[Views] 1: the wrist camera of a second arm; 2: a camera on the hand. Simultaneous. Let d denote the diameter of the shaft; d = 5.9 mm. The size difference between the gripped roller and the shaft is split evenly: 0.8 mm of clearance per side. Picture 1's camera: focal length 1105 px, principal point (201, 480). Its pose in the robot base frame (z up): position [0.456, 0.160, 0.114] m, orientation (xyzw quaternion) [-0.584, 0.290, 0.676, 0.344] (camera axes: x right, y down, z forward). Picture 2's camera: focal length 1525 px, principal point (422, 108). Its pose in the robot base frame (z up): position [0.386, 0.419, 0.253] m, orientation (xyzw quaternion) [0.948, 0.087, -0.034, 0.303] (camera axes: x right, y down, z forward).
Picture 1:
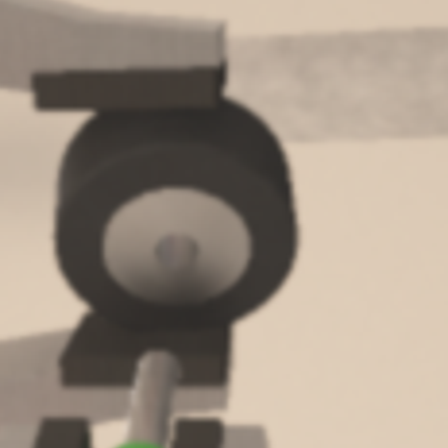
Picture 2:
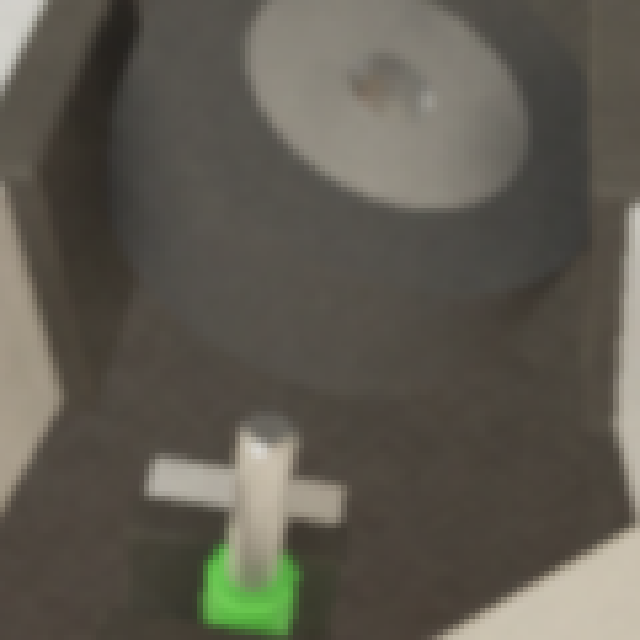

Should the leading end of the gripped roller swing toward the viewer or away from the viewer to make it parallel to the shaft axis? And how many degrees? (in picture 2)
toward, 6 degrees
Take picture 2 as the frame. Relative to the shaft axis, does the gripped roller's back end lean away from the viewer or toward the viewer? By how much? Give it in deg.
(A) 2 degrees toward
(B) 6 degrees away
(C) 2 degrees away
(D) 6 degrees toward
D
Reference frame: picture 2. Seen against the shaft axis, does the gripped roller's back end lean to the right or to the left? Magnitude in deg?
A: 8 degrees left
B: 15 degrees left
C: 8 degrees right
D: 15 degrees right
D
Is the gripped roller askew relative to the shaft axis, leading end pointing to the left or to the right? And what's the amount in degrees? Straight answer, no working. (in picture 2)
left, 15 degrees
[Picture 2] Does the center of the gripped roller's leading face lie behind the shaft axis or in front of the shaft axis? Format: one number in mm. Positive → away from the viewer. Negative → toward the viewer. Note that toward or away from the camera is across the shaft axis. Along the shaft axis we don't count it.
-0.2
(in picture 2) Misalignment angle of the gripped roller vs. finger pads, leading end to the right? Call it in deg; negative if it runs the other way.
-25
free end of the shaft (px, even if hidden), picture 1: (159, 366)
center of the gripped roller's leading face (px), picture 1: (176, 250)
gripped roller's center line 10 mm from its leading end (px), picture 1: (175, 212)
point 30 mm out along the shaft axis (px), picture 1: (176, 274)
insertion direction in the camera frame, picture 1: [-0.06, 0.59, -0.80]
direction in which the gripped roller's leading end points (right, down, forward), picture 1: [0.04, 0.79, -0.62]
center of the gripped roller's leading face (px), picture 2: (325, 201)
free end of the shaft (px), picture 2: (268, 429)
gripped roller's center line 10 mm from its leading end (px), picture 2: (365, 132)
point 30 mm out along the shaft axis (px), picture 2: (292, 223)
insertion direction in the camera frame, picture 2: [-0.14, 0.76, 0.63]
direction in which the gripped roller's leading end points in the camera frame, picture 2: [-0.39, 0.64, 0.67]
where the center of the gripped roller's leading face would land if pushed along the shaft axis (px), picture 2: (294, 434)
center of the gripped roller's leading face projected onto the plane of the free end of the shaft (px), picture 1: (158, 350)
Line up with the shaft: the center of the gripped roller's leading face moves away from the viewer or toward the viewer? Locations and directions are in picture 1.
away
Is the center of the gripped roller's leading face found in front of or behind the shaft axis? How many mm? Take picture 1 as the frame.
in front, 2.6 mm
